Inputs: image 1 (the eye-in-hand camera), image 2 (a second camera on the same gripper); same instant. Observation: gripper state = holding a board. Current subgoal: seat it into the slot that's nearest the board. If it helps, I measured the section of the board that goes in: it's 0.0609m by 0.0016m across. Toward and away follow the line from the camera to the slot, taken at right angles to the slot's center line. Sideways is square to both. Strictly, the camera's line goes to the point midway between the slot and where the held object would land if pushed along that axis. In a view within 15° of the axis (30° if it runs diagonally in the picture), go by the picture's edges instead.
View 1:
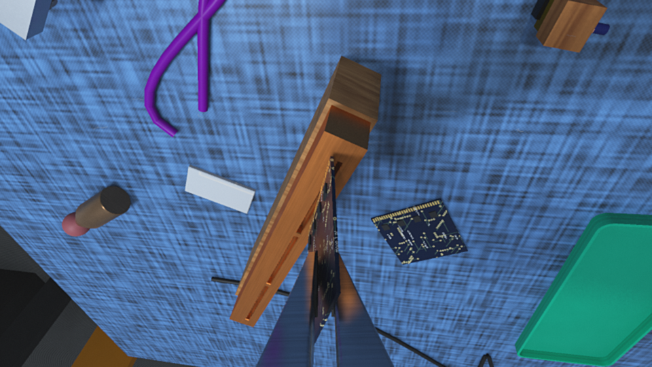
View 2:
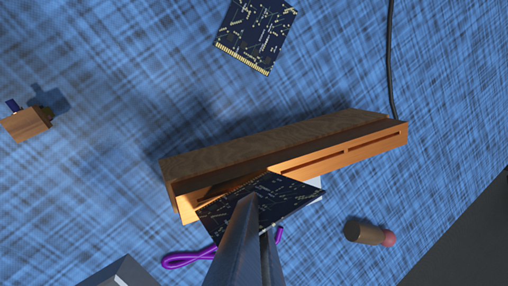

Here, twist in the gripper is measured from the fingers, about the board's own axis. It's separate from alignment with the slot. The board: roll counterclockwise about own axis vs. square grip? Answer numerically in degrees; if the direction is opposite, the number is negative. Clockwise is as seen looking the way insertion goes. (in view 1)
-13
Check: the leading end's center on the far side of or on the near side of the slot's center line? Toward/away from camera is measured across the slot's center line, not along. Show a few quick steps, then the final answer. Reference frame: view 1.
View 1: leading end at (319, 197), slot at (317, 201)
View 2: leading end at (233, 190), slot at (239, 187)
Let g be the gap along the axis, d the offset away from view 1's camera, and s the offset to the right in view 1
s ≈ 0.7 mm
In view 1 it looks -2.3 mm out along the axis: 0.72 g + 0.69 d = -2.3
In view 2 it looks -4.3 mm across the axis (right is positive): 0.96 d + 0.29 s = -4.3
Solving: g = 1.3 mm, d = -4.7 mm
=> Near side
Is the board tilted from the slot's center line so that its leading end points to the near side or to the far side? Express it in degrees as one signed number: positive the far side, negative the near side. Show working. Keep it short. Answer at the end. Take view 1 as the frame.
Leading end at (319, 197)
50 mm back along its center line: (320, 284)
If it were straight, that would be at (300, 278)
The difference has a component of 2.8 px to the far side
At about 1.26 px/mm, that's 2.8 / 1.26 = 2.2 mm
Its tail end leans asin(2.2 / 50) = 3° that way, so its leading end points to the near side
=> -3
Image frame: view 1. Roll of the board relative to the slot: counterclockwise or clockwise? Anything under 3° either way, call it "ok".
Counterclockwise
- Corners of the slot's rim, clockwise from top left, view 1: (337, 161), (342, 163), (300, 233), (296, 232)
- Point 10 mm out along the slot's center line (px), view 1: (314, 215)
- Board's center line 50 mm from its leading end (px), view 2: (262, 210)
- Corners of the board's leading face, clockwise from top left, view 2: (195, 210), (267, 170), (268, 172), (196, 212)
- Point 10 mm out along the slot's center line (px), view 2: (244, 192)
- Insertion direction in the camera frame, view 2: [-0.41, -0.24, 0.88]
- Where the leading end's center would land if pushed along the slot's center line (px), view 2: (233, 189)
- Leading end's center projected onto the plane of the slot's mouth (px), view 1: (319, 195)
